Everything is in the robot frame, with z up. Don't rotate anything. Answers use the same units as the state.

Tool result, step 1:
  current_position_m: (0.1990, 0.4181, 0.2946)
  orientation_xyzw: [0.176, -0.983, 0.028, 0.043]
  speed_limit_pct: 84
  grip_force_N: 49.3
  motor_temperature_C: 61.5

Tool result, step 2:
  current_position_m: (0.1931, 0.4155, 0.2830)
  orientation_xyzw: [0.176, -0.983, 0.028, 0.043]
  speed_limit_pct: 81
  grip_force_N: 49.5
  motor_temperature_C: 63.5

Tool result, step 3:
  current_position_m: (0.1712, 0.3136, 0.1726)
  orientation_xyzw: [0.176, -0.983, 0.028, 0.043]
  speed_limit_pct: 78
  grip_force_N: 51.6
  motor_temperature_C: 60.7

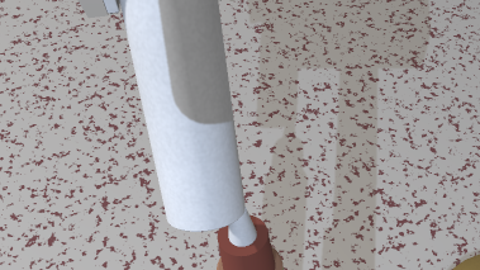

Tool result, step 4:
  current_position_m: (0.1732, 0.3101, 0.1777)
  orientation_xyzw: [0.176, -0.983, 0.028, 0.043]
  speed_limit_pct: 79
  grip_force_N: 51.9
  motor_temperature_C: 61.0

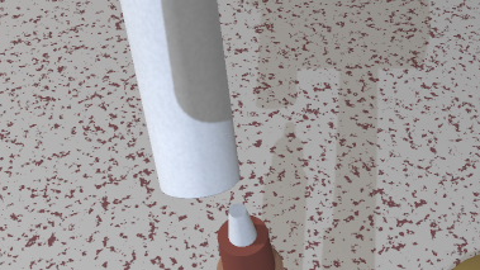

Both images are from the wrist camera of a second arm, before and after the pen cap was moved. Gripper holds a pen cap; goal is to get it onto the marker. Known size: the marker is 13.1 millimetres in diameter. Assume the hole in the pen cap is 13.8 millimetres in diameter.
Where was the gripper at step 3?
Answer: (0.1712, 0.3136, 0.1726)
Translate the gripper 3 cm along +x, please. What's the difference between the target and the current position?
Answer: (0.0300, 0.0000, 0.0000)
